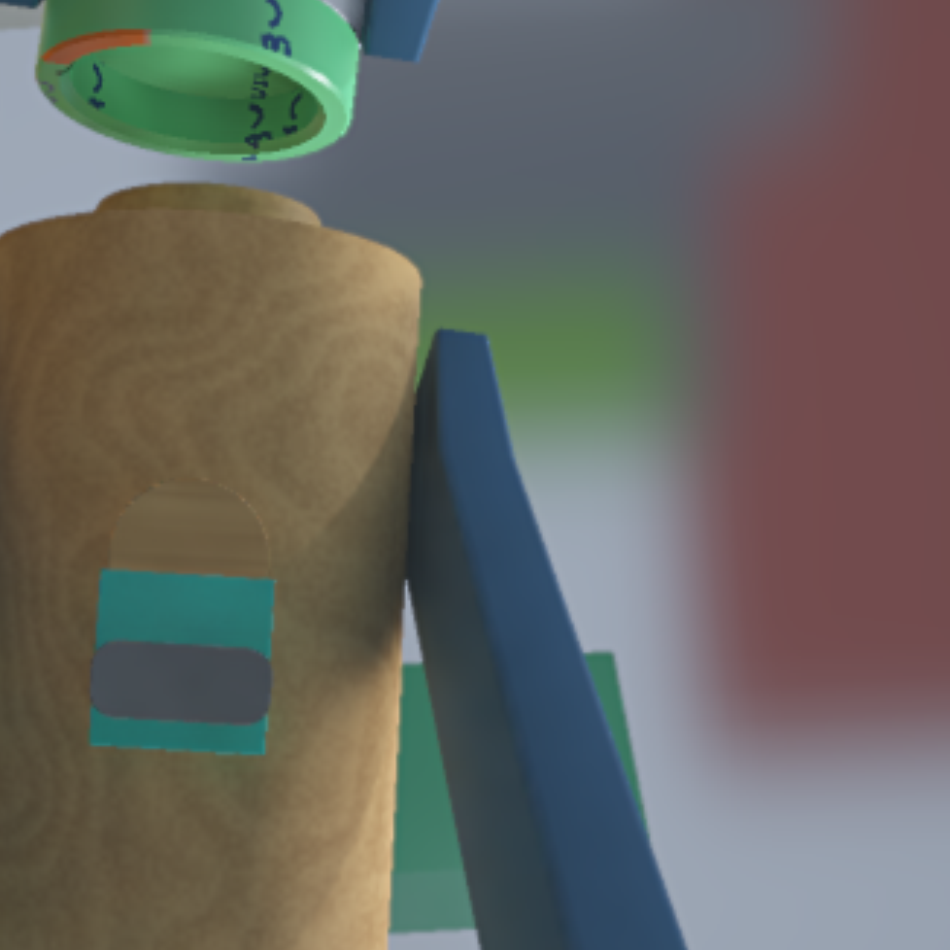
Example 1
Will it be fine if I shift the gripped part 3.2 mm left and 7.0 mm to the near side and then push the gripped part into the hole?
Not yet. Tilt the gripped part's back end 4° left, pivoting on its tip. Then make that move, and slide it straight in.
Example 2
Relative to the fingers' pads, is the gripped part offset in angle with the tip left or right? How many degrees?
4° left
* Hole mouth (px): x=192, y=105
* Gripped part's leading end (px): x=208, y=218
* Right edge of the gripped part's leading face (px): x=317, y=226
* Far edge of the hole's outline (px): x=188, y=148
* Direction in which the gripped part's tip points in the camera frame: [0.06, -0.99, 0.08]
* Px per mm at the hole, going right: 9.7
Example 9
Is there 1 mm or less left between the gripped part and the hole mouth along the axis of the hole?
No
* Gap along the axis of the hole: 9.5 mm
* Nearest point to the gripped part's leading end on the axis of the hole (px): x=180, y=193
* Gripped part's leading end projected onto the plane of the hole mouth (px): x=219, y=133
